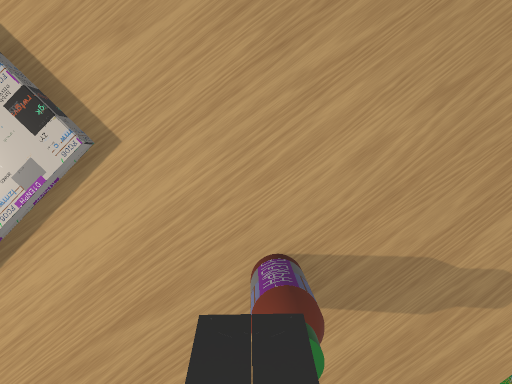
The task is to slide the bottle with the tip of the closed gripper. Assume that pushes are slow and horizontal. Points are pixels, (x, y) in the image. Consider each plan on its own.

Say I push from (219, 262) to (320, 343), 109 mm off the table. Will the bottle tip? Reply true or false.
true

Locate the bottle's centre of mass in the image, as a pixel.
(282, 306)

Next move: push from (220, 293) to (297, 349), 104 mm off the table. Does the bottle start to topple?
Yes
